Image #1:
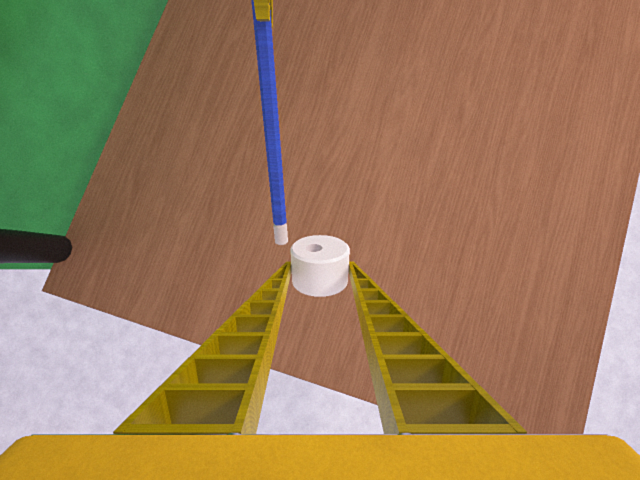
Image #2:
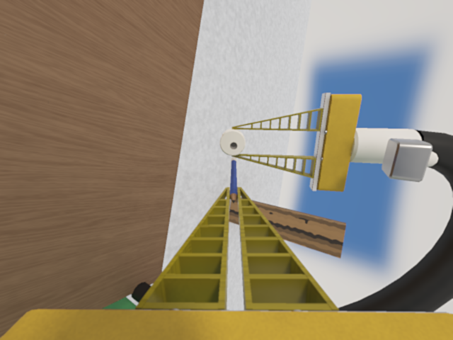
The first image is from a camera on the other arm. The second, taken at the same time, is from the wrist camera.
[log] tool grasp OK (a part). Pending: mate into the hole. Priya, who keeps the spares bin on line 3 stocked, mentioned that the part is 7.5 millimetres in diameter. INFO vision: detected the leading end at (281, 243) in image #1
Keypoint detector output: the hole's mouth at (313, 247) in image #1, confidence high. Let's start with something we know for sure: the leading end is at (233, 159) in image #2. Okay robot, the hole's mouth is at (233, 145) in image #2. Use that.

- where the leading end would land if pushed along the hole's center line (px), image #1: (282, 248)
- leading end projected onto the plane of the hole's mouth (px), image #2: (233, 159)
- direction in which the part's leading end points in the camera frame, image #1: [0.02, 0.90, 0.43]
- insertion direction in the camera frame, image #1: [0.00, 0.90, 0.43]

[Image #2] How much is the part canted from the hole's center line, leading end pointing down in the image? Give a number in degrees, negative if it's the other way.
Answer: -1
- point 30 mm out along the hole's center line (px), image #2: (233, 150)
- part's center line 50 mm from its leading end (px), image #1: (273, 154)
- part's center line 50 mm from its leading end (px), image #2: (233, 171)
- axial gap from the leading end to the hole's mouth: 3.3 mm

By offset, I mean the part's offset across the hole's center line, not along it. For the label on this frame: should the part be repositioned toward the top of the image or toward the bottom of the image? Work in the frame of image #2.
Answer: Top

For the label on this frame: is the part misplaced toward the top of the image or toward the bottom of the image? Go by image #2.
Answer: Bottom
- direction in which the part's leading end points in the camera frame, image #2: [0.04, -0.31, 0.95]

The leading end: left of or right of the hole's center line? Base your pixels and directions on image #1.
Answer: left

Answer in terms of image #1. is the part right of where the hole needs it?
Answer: no

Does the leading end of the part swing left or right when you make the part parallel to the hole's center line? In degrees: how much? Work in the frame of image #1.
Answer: left, 1°

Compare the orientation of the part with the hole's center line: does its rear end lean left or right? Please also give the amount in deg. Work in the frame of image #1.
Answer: left, 1°
